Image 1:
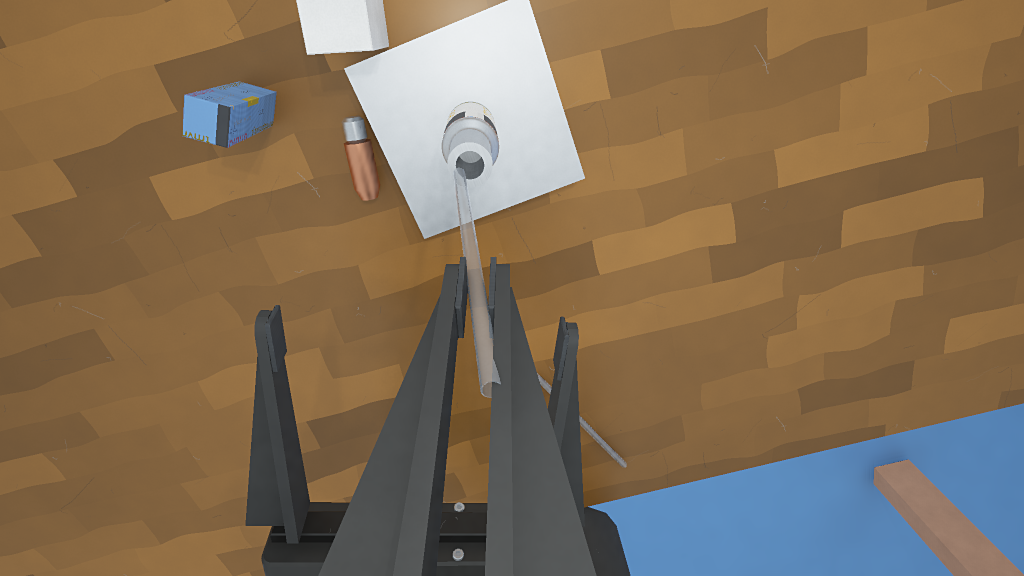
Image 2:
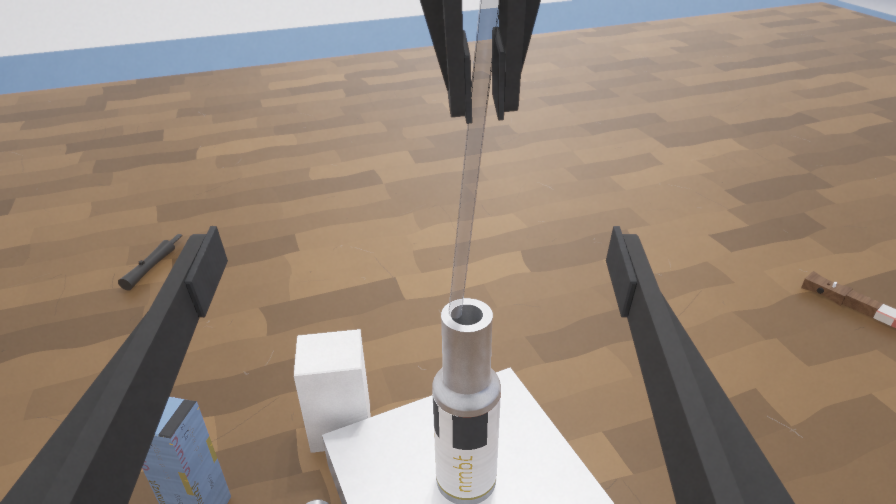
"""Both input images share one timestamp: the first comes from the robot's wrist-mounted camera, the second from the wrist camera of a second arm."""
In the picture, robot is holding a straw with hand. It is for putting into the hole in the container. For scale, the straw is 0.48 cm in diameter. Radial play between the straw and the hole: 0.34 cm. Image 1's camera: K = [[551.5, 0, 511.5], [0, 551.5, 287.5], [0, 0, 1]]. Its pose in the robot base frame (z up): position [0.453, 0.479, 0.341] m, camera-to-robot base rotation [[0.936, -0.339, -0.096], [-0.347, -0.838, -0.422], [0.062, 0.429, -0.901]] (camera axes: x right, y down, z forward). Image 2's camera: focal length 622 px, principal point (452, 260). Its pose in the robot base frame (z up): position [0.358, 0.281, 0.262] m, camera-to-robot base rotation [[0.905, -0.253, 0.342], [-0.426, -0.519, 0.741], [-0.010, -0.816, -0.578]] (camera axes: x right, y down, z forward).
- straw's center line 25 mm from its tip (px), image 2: (461, 260)
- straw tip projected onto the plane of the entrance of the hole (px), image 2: (455, 319)
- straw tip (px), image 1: (459, 173)
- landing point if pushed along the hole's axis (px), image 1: (459, 171)
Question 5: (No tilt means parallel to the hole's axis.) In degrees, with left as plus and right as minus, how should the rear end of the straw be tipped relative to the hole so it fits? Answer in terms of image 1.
+4°
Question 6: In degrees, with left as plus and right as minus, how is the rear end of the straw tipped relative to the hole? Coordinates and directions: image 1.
-4°
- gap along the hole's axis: 3.0 mm
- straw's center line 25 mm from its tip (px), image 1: (462, 198)
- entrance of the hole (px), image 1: (470, 165)
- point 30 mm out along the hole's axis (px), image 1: (469, 184)
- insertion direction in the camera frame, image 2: [0.01, 0.82, 0.58]
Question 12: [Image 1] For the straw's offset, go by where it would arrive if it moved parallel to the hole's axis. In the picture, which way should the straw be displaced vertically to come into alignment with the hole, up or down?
Up
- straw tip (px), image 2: (455, 313)
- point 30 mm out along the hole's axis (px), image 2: (467, 244)
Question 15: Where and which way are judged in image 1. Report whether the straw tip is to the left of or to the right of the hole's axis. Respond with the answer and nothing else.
left
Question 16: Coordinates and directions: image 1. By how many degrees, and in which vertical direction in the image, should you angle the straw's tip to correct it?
7° down
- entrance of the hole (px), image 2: (466, 314)
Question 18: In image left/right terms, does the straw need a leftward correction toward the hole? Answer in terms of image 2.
No
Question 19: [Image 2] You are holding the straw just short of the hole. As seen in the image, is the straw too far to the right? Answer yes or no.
No
